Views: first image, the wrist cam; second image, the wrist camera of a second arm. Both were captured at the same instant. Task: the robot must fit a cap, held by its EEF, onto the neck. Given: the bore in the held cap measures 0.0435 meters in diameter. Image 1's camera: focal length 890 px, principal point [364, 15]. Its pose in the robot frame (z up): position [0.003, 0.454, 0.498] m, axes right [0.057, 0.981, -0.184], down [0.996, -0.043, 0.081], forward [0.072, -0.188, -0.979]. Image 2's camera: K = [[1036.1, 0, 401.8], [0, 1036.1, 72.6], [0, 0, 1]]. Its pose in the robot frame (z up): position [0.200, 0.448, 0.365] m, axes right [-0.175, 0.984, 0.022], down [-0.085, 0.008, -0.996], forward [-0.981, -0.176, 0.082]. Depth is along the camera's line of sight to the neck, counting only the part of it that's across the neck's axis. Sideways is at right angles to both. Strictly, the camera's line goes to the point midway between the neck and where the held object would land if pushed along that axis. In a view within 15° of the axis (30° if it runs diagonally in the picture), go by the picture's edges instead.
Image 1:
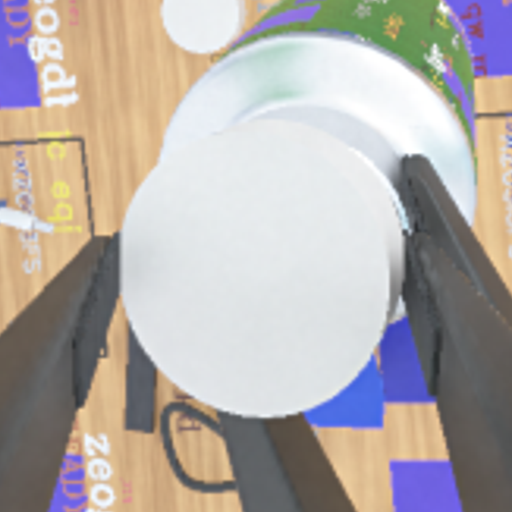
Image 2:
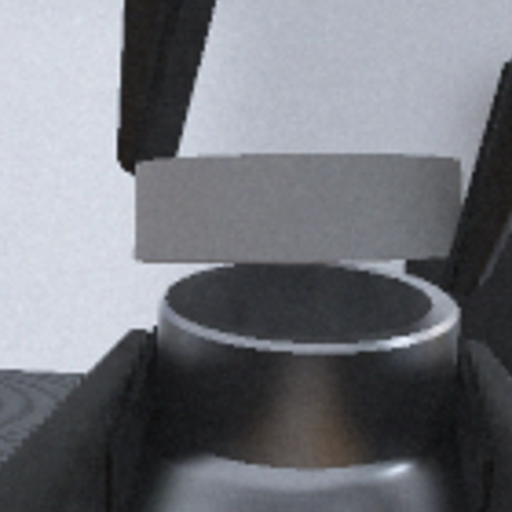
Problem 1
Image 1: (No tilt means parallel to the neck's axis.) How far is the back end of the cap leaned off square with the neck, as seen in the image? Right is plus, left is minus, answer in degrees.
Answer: -11°
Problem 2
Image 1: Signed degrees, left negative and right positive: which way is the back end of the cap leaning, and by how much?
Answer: -11°
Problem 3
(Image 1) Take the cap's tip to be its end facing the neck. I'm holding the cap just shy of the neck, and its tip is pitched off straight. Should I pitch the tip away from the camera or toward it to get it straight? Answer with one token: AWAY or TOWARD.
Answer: TOWARD
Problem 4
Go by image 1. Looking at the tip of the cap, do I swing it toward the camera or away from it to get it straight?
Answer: Toward
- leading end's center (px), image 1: [275, 250]
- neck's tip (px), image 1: [293, 242]
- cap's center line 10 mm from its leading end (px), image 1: [255, 268]
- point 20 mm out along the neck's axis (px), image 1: [269, 300]
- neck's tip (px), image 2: [311, 296]
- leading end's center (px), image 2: [301, 257]
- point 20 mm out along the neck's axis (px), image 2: [318, 157]
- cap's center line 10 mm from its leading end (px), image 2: [301, 187]
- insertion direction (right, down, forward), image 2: [-0.06, 1.00, 0.07]
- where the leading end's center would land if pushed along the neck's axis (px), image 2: [299, 292]
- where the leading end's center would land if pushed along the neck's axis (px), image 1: [281, 237]
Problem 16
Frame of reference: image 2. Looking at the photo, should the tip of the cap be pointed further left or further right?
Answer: It should be pointed further left.
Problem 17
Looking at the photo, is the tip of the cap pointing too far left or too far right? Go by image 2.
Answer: It's pointing too far right.
